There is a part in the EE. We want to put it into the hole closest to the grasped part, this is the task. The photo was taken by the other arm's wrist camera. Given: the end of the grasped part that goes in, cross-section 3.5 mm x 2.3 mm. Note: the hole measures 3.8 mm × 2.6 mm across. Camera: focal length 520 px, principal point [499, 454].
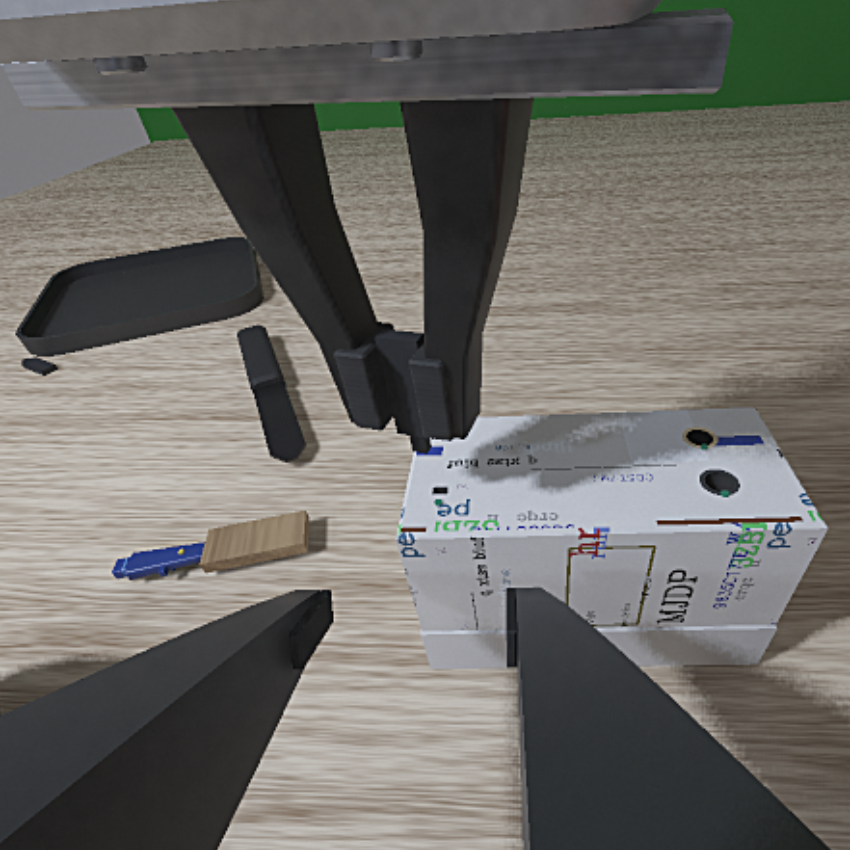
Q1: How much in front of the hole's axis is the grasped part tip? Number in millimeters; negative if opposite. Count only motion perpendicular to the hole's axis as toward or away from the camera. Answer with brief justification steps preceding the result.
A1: Tip at [422, 449], hole at [440, 490]
Gap along the axis ≈ 16.5 mm
Pushed straight in, it lands at [432, 502]
Its miss has a component of 9.8 px toward the viewer
Scale that way ≈ 2.93 px/mm
Offset = 9.8 / 2.93 = 3.3 mm
=> 3.3
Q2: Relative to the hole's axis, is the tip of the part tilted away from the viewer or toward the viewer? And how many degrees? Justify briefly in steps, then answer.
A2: Tip at [422, 449]
20 mm back along its center line: [406, 370]
If it were straight, that would be at [406, 370]
The difference has a component of 0.0 px toward the viewer
At about 2.71 px/mm, that's 0.0 / 2.71 = 0.0 mm
Its top leans asin(0.0 / 20) = 0° that way
=> 0 deg
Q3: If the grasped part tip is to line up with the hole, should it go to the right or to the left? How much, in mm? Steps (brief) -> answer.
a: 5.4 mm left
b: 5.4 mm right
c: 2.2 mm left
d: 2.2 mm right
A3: Tip at [422, 449], hole at [440, 490]
Gap along the axis ≈ 16.5 mm
Pushed straight in, it lands at [432, 502]
Its miss has a component of 9.3 px to the left
Scale that way ≈ 4.19 px/mm
Offset = 9.3 / 4.19 = 2.2 mm
=> d
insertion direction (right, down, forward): [0.06, 0.75, 0.66]
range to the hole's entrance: 12.8 cm
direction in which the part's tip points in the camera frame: [0.06, 0.75, 0.66]
